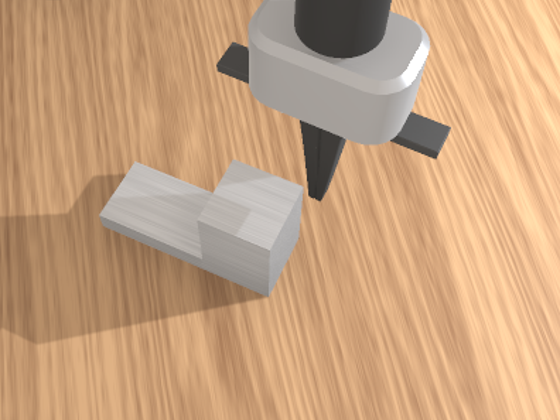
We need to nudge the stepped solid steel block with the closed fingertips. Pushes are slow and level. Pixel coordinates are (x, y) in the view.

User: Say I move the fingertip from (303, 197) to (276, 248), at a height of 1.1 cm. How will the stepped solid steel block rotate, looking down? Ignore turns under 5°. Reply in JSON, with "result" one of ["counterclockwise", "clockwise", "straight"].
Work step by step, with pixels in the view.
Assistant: In the view, it goes mostly down.
The center of mass is at (228, 225). Projected to the push's height, it's at (228, 235).
The push's line passes right of the center of mass.
Pushing down, right of the center of mass, turns it clockwise.
Answer: {"result": "clockwise"}
